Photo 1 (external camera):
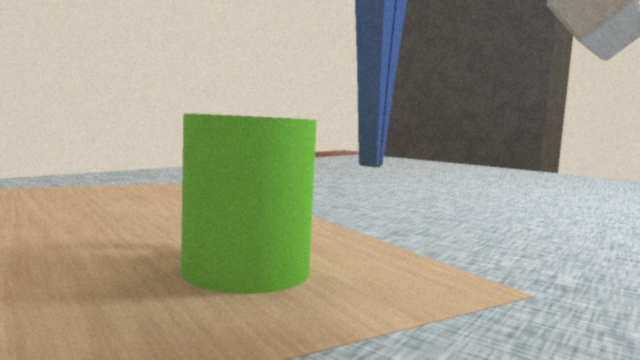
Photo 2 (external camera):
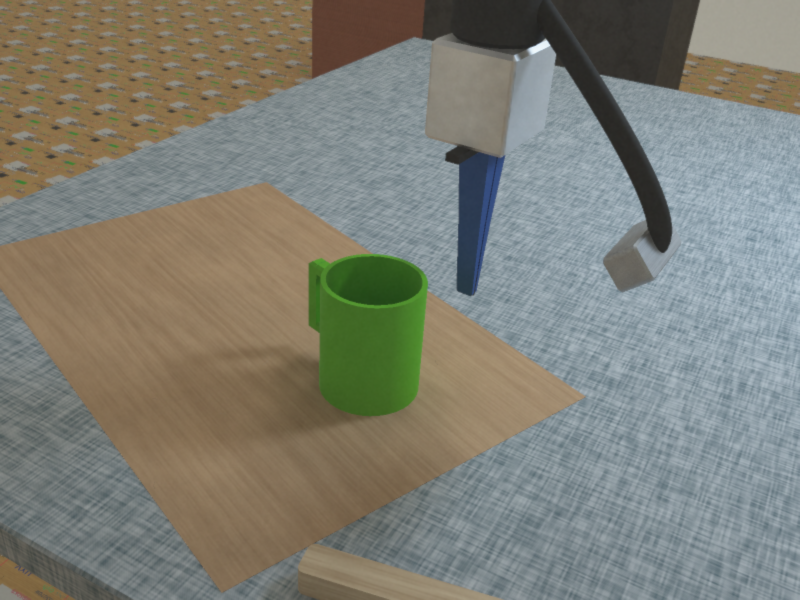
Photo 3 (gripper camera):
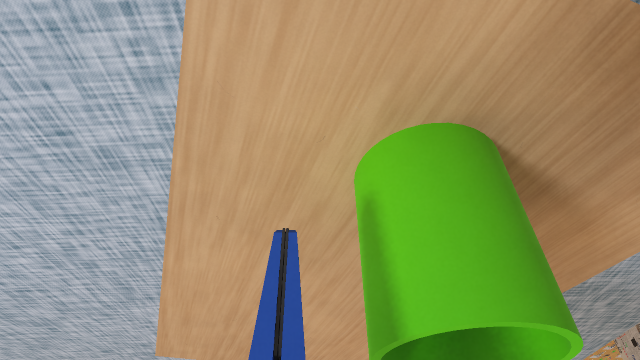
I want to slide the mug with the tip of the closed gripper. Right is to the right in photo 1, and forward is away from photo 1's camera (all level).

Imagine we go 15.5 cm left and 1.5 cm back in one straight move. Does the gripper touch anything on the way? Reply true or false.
true
